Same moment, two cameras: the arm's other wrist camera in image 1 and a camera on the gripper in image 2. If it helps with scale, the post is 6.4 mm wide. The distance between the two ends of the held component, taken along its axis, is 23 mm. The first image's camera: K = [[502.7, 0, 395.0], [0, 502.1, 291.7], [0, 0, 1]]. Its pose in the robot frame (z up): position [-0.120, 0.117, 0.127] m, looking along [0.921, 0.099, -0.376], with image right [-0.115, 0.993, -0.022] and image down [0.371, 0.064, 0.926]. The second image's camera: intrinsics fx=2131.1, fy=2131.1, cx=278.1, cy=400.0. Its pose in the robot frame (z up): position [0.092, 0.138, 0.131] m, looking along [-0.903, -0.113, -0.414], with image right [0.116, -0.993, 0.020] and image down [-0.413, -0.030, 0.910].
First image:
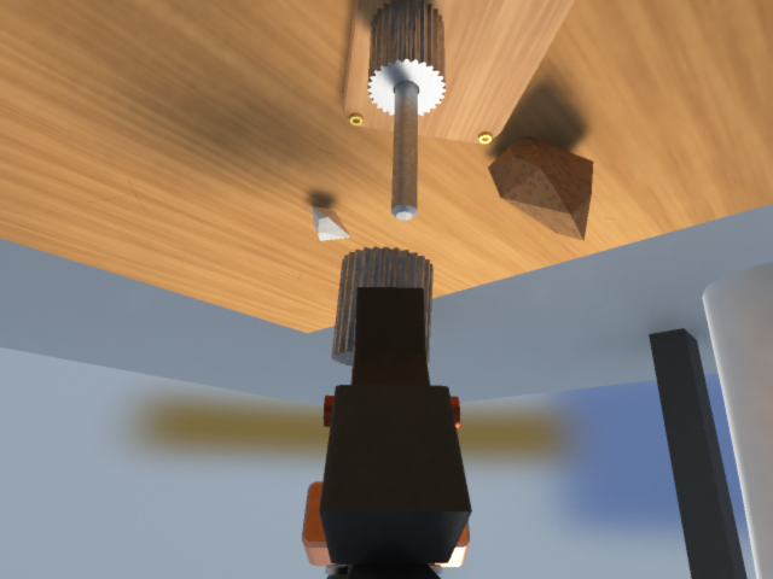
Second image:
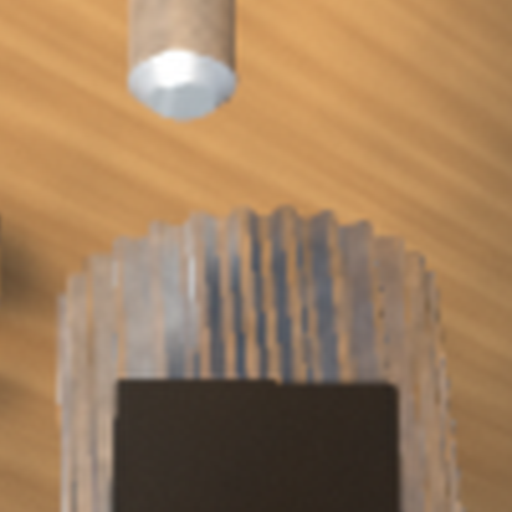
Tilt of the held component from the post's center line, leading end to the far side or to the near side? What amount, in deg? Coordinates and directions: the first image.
3 deg to the near side

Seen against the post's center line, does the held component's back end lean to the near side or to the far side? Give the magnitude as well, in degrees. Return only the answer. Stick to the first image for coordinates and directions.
3 deg to the far side

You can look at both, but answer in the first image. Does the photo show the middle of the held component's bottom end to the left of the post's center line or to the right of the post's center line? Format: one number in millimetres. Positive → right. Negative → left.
-3.6

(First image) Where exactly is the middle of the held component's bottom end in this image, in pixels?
[387, 265]

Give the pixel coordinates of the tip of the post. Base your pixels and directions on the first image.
[404, 216]

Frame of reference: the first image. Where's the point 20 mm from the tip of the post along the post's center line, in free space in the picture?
[402, 292]

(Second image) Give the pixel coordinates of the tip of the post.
[182, 101]

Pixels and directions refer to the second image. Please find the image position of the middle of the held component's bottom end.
[247, 307]

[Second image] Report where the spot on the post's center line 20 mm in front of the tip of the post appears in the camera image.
[183, 412]

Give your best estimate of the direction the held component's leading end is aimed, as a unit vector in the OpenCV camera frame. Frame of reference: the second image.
[-0.07, -0.89, 0.45]

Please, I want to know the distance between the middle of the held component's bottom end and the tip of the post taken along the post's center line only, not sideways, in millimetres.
13.5

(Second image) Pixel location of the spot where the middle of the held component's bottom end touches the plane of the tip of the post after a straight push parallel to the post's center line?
[244, 102]

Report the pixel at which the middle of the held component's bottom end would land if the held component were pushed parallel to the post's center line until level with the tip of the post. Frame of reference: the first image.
[389, 215]
